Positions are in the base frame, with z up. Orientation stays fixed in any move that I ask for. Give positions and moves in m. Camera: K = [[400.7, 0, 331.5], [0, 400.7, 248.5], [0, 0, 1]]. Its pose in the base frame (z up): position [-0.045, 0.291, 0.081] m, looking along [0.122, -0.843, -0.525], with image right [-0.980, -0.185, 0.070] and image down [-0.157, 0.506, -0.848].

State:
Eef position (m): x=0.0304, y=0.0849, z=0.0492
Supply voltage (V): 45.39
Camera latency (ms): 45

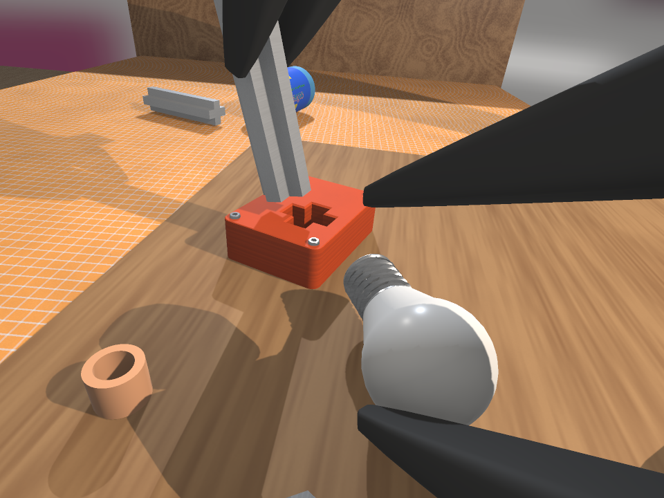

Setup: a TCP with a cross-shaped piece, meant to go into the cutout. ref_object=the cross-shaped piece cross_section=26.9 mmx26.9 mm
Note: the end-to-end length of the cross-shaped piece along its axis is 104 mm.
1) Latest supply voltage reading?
45.39 V
